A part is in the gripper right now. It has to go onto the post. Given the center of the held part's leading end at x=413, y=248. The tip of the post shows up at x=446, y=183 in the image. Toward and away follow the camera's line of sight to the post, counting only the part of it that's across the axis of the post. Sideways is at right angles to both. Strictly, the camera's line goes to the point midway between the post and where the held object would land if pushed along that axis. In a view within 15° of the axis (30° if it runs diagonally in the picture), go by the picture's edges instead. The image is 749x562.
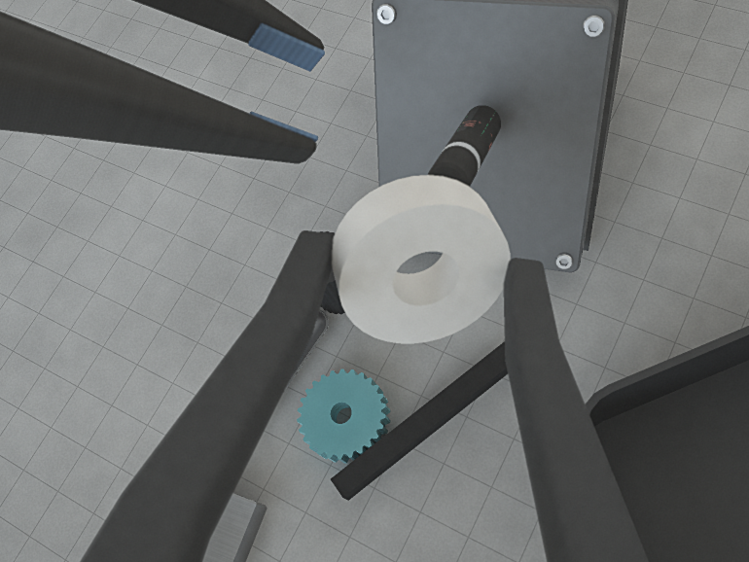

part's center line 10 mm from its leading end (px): x=423, y=273
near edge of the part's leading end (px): x=449, y=177
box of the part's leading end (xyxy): [330, 174, 493, 311]
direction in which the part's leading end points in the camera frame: [-0.23, -0.65, 0.72]
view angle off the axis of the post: 28°
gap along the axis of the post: 30.6 mm
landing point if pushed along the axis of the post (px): x=444, y=195
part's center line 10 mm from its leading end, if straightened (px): x=401, y=268
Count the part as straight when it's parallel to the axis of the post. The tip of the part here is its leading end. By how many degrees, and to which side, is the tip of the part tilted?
30° to the left
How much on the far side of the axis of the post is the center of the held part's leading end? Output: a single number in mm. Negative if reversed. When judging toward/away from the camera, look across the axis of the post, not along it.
3.3
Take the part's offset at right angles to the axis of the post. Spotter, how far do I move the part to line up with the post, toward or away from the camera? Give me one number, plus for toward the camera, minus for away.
+3.3 mm
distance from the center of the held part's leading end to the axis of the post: 3.5 mm
